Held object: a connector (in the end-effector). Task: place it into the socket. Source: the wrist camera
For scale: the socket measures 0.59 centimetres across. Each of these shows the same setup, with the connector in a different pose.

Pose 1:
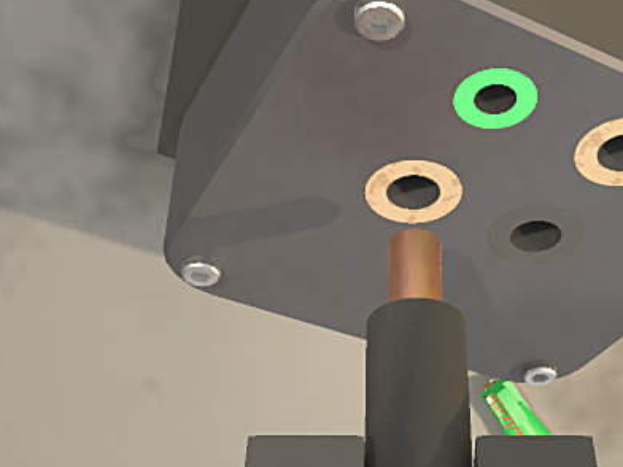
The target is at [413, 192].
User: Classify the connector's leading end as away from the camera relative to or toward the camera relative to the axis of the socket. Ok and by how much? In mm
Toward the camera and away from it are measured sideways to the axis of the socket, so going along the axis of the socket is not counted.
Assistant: 0.0 mm

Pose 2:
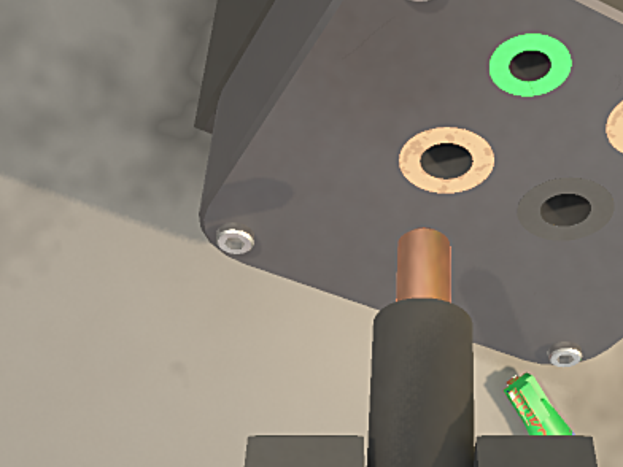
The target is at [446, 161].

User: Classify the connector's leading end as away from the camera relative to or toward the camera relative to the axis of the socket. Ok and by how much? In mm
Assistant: away, 0.4 mm

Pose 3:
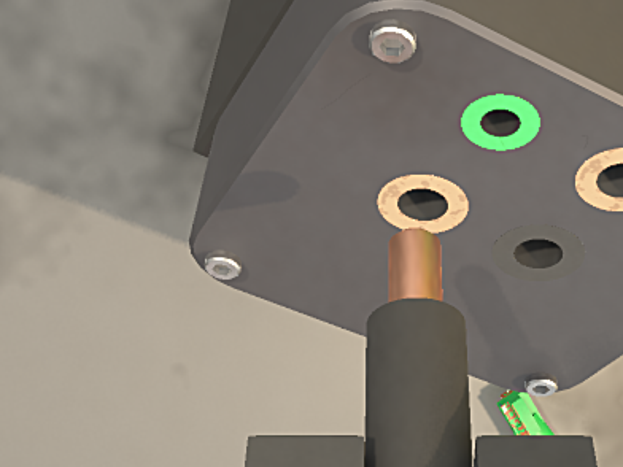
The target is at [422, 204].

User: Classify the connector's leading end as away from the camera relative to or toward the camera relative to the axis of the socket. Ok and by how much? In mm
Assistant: toward, 6.6 mm

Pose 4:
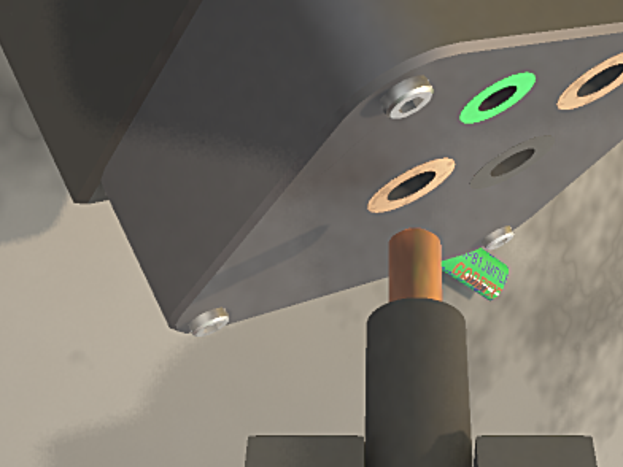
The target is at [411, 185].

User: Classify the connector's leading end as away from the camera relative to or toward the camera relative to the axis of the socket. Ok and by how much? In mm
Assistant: toward, 0.5 mm

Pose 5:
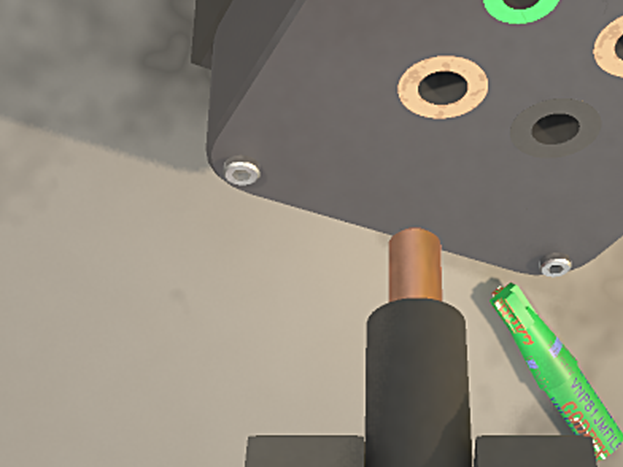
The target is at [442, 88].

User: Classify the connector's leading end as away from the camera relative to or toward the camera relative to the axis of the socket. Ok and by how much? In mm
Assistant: toward, 1.1 mm

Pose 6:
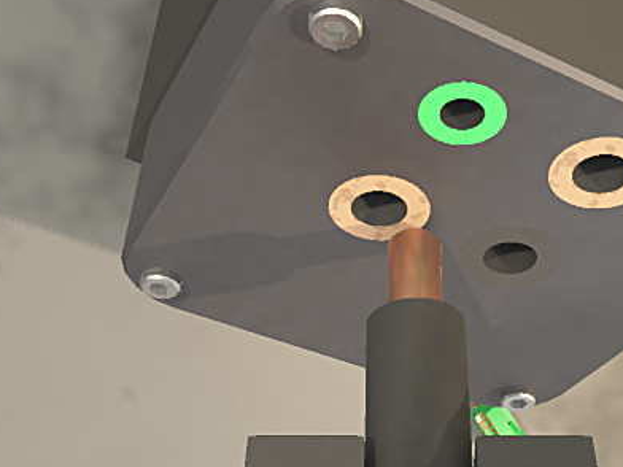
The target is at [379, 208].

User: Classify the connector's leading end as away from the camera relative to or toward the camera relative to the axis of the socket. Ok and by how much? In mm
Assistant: away, 3.6 mm

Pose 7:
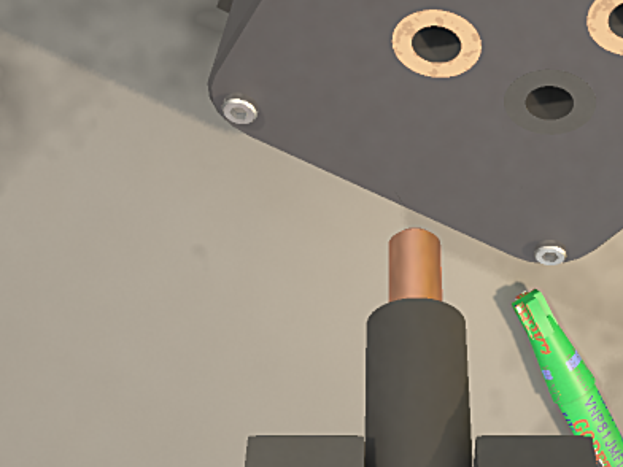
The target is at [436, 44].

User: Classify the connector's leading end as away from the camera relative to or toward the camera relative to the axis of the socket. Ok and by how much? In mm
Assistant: away, 2.3 mm

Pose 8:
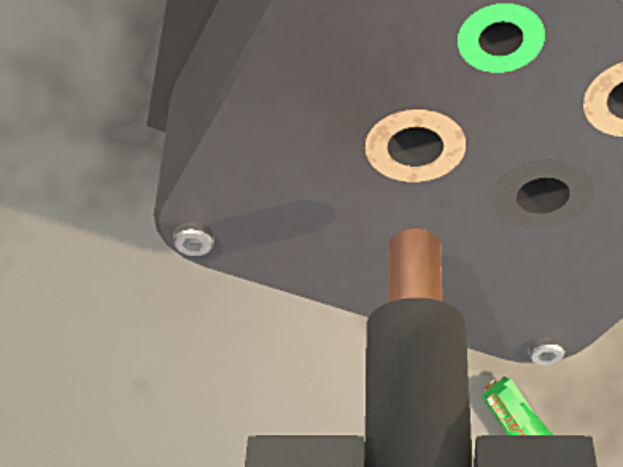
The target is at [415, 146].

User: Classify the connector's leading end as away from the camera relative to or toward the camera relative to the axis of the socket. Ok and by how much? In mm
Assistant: away, 7.0 mm
